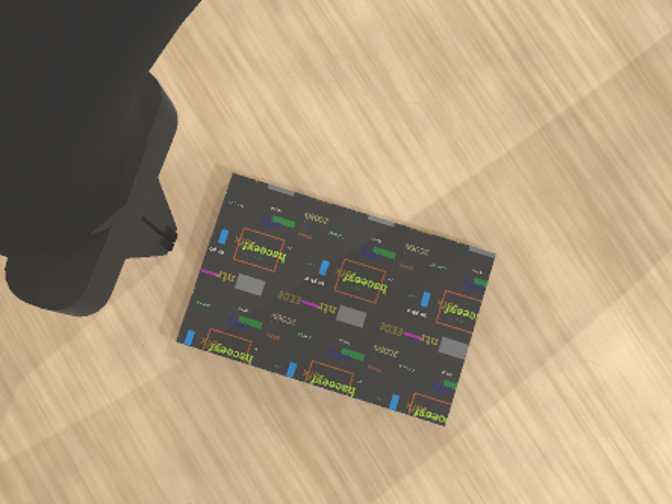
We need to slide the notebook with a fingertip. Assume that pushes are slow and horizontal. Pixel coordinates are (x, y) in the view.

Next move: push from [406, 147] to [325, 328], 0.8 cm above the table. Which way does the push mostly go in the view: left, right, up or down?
down

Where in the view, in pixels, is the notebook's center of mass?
[337, 298]

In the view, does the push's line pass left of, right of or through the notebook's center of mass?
Through it

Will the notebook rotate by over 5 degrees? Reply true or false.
false
